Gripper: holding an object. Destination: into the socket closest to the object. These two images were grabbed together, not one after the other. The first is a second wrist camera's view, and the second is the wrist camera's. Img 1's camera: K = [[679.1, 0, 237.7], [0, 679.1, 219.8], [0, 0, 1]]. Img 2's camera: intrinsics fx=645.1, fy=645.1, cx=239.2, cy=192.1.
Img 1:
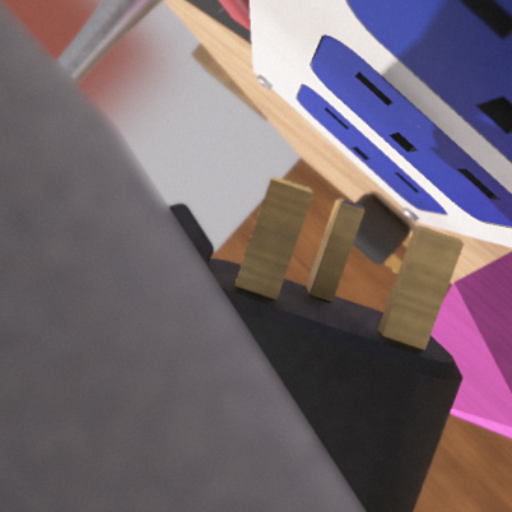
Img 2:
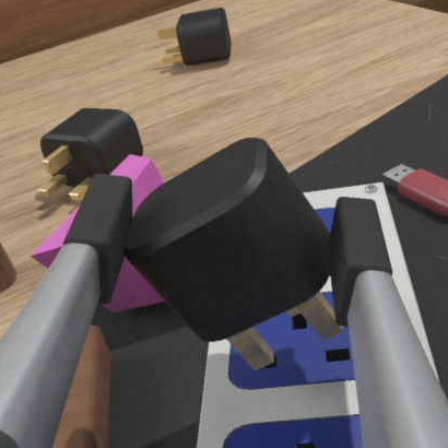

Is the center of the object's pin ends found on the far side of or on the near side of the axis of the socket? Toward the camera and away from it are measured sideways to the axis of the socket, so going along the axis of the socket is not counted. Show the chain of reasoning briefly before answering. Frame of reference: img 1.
Img 1: leading end at (357, 204), socket at (412, 140)
Img 2: leading end at (297, 323), socket at (299, 336)
Let g be the gap along the axis, d the offset away from img 1's camera, and s the offset to the right in img 1
s ≈ 0.4 mm
In img 1 it looks 12.8 mm out along the axis: 0.98 g + 0.19 d = 12.8
In img 2 it looks 3.5 mm out along the axis: 0.72 g + 0.7 d - 0.02 s = 3.5
Solving: g = 15.1 mm, d = -10.5 mm
Answer: Near side
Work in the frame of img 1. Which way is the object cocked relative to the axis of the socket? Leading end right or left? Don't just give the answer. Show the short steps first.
Leading end at (357, 204)
30 mm back along its center line: (294, 382)
If it were straight, that would be at (228, 344)
The difference has a component of 74.8 px right
At about 6.36 px/mm, that's 74.8 / 6.36 = 11.8 mm
Its tail end leans asin(11.8 / 30) = 23° that way, so its leading end points left
Answer: Left
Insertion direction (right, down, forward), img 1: [0.67, -0.74, -0.07]
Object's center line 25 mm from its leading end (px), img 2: (250, 264)
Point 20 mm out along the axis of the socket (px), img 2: (291, 287)
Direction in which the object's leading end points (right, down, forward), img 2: [0.56, 0.73, 0.40]
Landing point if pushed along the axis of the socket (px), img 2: (304, 360)
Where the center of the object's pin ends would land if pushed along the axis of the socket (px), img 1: (422, 132)
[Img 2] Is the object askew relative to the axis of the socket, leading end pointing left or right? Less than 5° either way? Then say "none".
Right
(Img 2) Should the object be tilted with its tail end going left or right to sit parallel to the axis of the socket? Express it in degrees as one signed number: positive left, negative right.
-23
